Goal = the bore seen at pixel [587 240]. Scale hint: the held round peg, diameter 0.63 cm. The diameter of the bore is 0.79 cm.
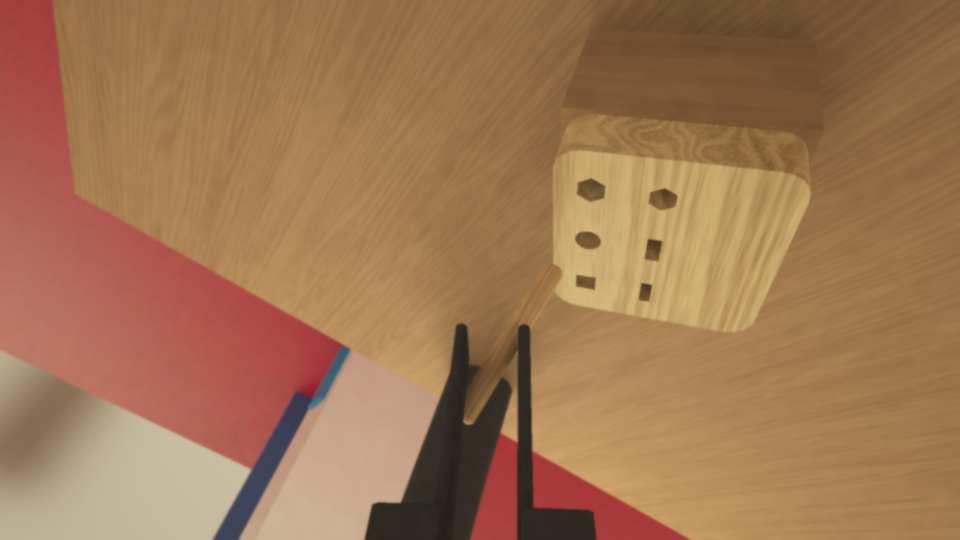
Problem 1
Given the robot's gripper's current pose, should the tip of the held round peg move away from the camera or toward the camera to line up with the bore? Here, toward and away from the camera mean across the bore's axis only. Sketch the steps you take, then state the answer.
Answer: Tip at [555, 268], bore at [587, 240]
Gap along the axis ≈ 11.2 mm
Pushed straight in, it lands at [563, 240]
Its miss has a component of 6.4 px away from the camera
Scale that way ≈ 2.22 px/mm
Offset = 6.4 / 2.22 = 2.9 mm
Answer: Toward

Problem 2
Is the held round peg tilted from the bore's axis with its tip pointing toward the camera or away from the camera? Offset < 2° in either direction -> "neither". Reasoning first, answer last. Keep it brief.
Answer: If it were straight, the held round peg would be seen about 51° from end-on
It's seen about 68° from end-on
Its tail end leans 68 - 51 = 17° away from the camera, so its tip points toward the camera
Answer: Toward
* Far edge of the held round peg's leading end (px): [555, 271]
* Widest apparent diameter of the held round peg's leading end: 15 px
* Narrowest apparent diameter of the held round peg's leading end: 6 px
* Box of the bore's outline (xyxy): [574, 231, 601, 249]
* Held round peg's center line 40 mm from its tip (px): [483, 384]
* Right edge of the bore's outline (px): [600, 243]
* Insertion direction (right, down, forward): [0.30, -0.75, 0.59]
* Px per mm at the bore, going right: 3.4
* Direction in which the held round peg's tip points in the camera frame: [0.53, -0.79, 0.30]
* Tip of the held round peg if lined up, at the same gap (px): [580, 268]
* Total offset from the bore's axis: 7.6 mm
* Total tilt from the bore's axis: 21°
